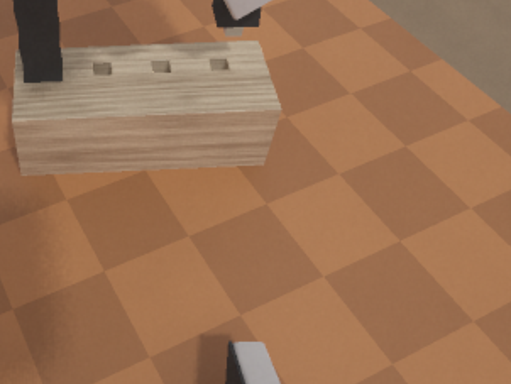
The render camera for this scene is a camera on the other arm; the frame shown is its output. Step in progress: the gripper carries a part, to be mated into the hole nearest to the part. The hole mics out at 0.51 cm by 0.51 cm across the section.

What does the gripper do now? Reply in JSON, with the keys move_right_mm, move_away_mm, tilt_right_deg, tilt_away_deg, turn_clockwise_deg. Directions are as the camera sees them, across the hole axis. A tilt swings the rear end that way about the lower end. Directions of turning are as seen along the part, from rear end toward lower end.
{"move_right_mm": -1.7, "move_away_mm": -0.6, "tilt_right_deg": 0, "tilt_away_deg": 0, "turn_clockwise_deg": -1}

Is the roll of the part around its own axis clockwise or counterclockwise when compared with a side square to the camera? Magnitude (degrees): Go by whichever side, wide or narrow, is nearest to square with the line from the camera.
Can't tell exactly from this view: probably between 11° clockwise and 27° counterclockwise. A closer look or another angle would help.

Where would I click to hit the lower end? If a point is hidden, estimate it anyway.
(231, 31)

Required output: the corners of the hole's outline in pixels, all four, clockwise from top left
(208, 58), (226, 57), (229, 69), (211, 70)

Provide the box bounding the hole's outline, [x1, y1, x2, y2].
[208, 57, 229, 70]

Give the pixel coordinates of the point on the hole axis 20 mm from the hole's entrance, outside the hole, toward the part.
(230, 4)

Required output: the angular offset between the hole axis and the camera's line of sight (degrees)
49°

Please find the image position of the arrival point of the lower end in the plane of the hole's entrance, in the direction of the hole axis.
(225, 63)

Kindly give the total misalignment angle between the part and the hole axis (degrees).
0°
